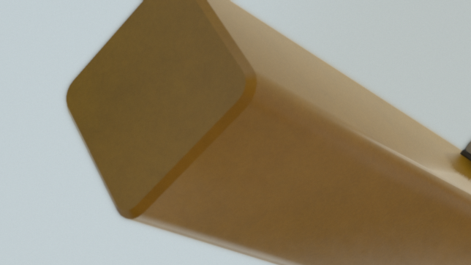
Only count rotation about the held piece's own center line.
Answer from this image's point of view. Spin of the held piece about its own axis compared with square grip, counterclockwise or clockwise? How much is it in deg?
clockwise, 16 deg
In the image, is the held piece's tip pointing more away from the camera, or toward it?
toward
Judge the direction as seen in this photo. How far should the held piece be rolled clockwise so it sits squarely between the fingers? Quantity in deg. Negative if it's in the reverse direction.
-16
